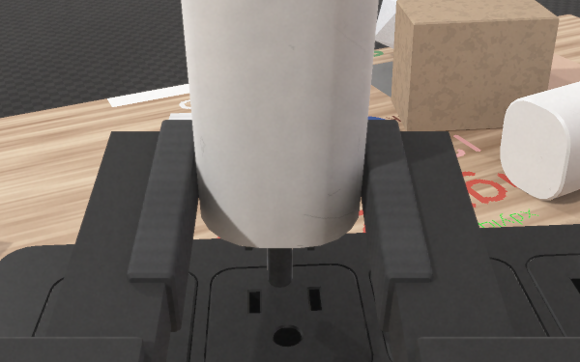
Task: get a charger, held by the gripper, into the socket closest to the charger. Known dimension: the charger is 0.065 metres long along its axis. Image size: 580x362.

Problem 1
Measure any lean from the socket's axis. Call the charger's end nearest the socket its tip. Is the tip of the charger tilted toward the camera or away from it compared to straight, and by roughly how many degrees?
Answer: Away from the camera, 9.3°

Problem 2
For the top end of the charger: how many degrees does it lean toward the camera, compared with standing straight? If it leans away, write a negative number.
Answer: +9.3°

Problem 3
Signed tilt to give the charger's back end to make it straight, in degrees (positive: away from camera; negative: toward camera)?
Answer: +9.3°

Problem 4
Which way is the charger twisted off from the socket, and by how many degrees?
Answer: Clockwise, 2.1°

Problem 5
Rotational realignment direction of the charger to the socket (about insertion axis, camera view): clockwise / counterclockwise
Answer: counterclockwise

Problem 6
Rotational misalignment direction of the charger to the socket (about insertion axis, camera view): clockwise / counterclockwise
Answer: clockwise

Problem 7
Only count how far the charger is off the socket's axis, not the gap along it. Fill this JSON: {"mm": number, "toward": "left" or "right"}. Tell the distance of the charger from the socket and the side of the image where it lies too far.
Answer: {"mm": 0.9, "toward": "left"}

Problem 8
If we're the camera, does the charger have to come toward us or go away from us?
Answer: toward us

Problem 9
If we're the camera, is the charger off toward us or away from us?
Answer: away from us

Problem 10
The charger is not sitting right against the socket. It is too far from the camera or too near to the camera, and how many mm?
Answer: Too far from the camera, by 5.2 mm.
